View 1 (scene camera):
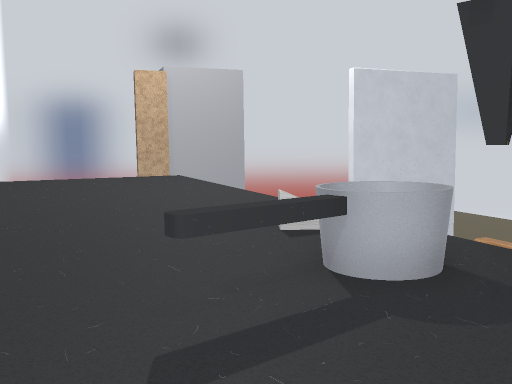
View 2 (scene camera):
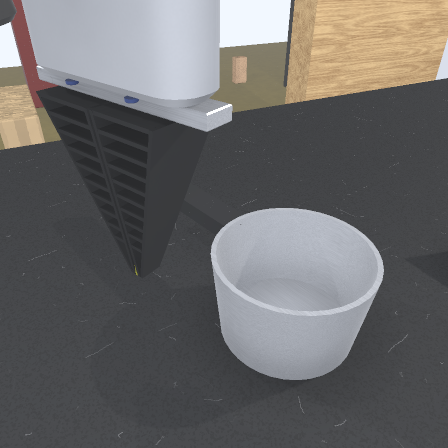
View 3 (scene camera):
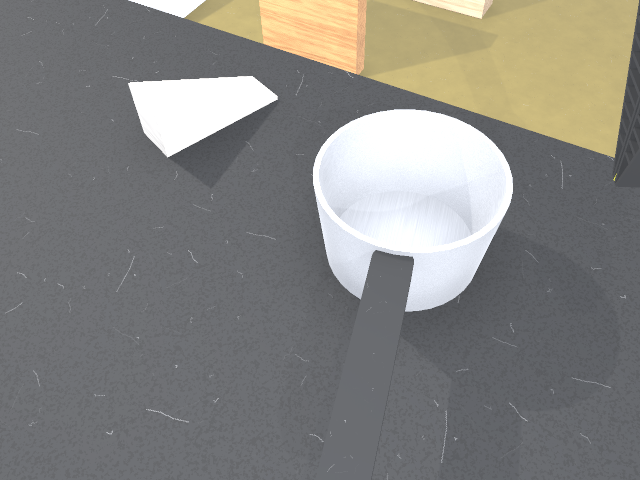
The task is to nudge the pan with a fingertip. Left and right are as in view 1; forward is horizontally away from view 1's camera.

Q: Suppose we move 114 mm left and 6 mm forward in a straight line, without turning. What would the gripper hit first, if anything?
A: Nothing
